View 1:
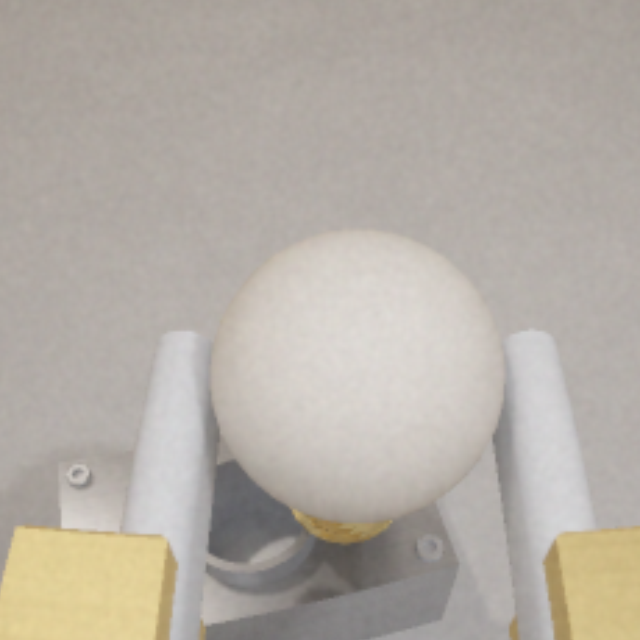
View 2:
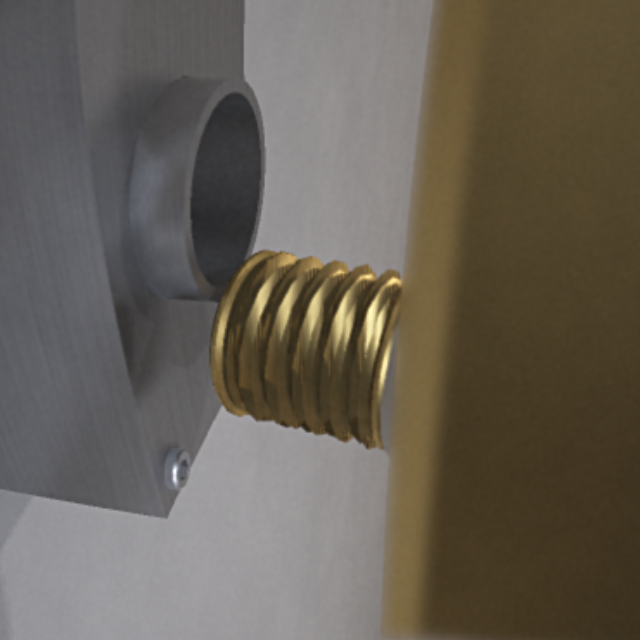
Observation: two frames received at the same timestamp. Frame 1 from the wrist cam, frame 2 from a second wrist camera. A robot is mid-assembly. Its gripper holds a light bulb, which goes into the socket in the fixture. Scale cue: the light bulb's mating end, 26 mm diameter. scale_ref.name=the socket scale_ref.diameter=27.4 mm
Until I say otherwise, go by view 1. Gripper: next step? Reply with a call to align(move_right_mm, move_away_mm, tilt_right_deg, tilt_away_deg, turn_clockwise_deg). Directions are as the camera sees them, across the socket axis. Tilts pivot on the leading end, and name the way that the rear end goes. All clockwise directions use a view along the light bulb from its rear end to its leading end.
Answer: align(-22.0, -1.1, -1, 11, 0)
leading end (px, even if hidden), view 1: (343, 490)
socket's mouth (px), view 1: (246, 508)
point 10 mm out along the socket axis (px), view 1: (241, 486)
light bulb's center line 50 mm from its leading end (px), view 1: (355, 390)
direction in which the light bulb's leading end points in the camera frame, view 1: [-0.04, 0.59, 0.80]
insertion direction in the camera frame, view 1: [0.00, 0.73, 0.68]
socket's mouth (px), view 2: (229, 190)
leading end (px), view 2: (250, 331)
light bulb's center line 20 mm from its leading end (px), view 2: (372, 357)
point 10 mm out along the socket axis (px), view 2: (298, 194)
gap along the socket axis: 2.4 mm
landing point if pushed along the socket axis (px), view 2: (235, 330)
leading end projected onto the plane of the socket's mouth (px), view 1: (343, 496)
